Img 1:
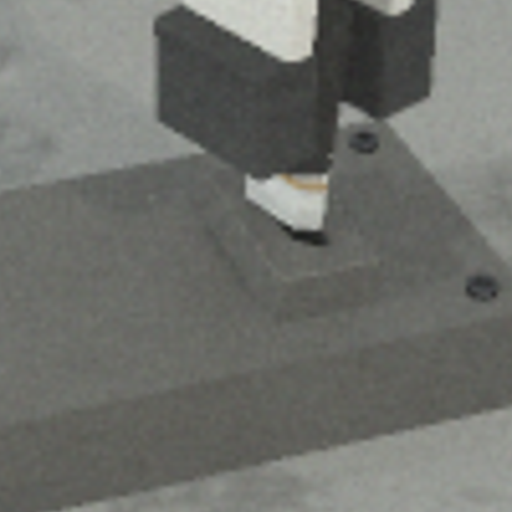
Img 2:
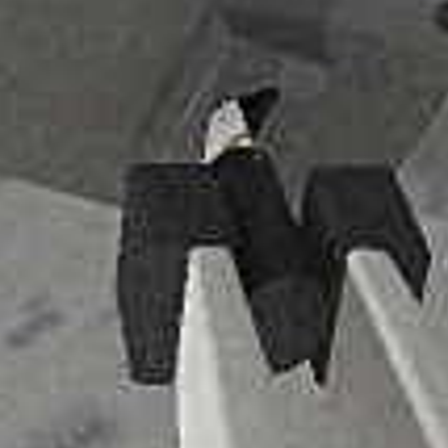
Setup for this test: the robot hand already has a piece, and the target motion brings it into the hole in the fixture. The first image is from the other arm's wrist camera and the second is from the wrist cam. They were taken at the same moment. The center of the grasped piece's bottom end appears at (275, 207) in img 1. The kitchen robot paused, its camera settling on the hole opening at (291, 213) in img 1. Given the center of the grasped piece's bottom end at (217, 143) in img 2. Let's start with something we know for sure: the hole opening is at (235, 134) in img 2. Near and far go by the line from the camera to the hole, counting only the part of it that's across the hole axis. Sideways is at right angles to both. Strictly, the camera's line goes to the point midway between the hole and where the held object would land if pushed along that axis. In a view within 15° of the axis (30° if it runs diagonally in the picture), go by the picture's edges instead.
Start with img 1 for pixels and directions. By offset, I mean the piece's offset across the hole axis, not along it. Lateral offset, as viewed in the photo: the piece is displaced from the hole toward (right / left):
Left
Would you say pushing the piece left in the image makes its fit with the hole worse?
Yes
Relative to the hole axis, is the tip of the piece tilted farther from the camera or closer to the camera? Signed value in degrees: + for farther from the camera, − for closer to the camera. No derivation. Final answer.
0
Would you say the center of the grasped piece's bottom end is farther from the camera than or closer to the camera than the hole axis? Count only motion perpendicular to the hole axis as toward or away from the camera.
Closer
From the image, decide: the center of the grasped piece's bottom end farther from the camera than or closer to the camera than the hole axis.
Closer
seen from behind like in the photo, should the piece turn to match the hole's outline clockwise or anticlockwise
clockwise
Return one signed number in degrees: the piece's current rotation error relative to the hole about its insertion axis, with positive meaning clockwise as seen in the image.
-20
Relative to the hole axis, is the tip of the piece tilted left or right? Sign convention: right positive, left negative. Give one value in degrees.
-3
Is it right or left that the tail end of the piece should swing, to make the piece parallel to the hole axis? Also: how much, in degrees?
Left, 3°
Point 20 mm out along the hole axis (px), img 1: (302, 76)
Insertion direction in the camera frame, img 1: [0.01, 0.77, 0.63]
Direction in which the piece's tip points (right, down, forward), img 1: [-0.03, 0.77, 0.64]
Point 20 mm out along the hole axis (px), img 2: (275, 247)
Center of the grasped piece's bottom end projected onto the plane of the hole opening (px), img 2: (213, 133)
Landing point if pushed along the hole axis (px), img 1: (274, 220)
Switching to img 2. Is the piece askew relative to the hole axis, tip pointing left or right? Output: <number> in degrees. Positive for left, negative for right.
1
